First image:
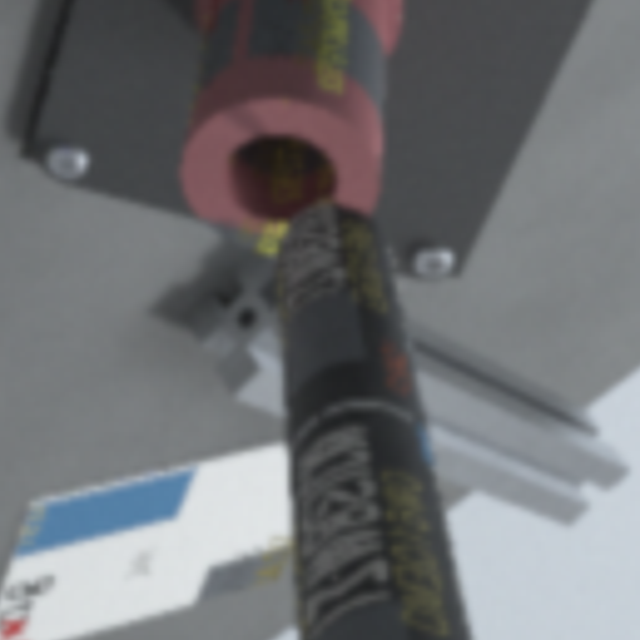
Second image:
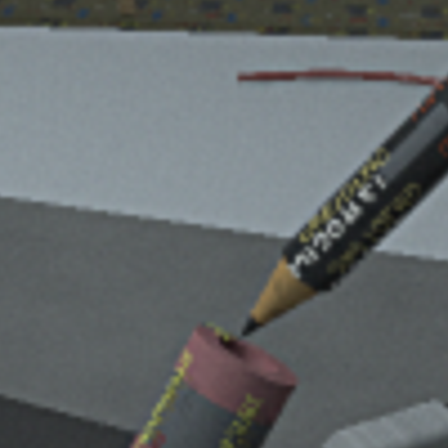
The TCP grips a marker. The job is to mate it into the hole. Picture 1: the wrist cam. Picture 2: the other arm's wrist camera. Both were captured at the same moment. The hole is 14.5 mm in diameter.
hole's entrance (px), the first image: (280, 179)
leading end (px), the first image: (325, 200)
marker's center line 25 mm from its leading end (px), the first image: (335, 272)
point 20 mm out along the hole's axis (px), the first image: (269, 284)
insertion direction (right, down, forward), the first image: [-0.03, -0.64, 0.77]
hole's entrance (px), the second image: (247, 354)
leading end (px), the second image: (243, 333)
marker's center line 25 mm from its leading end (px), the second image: (321, 254)
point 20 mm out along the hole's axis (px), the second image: (292, 272)
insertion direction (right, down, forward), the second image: [-0.48, 0.84, 0.26]
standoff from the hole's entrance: 4.7 mm
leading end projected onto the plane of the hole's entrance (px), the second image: (233, 352)
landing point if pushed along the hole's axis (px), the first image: (327, 177)
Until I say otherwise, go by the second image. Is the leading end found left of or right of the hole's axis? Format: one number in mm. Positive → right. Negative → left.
-2.8
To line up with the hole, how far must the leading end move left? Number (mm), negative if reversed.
-2.8
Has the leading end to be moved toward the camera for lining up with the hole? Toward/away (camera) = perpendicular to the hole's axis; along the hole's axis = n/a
no
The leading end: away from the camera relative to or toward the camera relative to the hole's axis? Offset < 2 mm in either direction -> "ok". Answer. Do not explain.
toward
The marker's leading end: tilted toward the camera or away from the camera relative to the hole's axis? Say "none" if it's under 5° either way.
away
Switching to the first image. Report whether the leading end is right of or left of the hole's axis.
right
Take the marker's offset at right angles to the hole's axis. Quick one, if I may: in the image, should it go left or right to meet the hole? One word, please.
left
